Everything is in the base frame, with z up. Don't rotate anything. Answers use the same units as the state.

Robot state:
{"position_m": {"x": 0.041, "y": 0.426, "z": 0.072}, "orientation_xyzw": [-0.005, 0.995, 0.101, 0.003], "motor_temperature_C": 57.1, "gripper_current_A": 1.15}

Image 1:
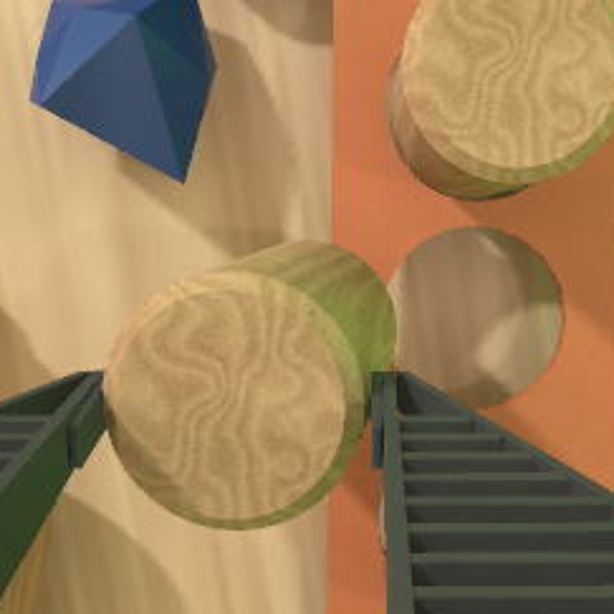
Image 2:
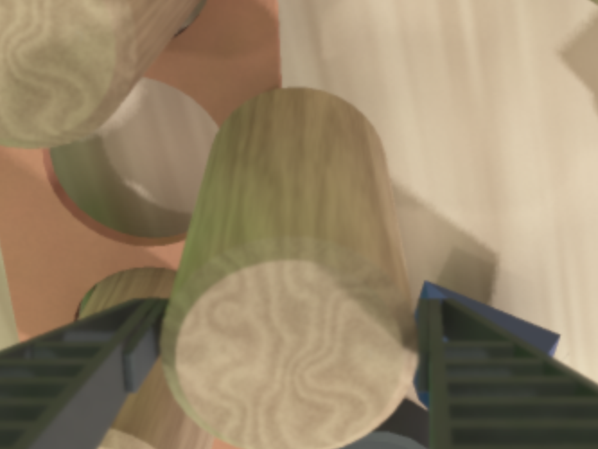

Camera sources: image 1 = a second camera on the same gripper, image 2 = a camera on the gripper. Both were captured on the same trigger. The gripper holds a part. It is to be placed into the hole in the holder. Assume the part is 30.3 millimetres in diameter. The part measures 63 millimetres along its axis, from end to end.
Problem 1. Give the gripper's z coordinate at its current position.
0.072 m
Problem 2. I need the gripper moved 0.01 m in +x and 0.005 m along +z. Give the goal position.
{"x": 0.051, "y": 0.426, "z": 0.077}
